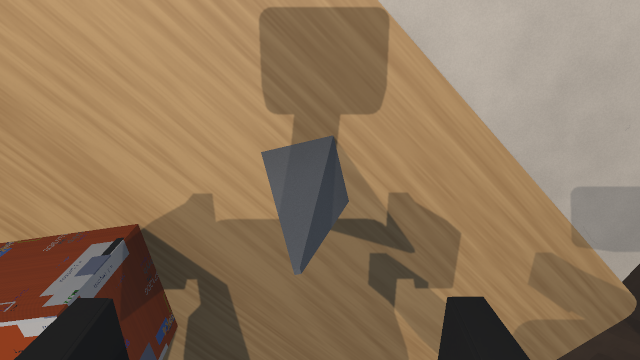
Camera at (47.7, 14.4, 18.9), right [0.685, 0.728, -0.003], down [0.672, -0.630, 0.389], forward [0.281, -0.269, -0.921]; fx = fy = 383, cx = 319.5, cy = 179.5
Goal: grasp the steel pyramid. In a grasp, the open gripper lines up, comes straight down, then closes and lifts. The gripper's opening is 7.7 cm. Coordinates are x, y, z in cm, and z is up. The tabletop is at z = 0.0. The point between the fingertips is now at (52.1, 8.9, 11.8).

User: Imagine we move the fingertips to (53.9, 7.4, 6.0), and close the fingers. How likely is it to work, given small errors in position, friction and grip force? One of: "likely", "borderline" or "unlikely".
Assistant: borderline

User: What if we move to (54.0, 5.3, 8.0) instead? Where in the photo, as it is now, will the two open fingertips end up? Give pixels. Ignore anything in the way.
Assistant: (155, 334) and (361, 333)

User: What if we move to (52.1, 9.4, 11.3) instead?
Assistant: (143, 305) and (451, 304)

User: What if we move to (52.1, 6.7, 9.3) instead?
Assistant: (119, 307) and (361, 307)

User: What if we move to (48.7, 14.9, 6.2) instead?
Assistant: (231, 31) and (480, 29)
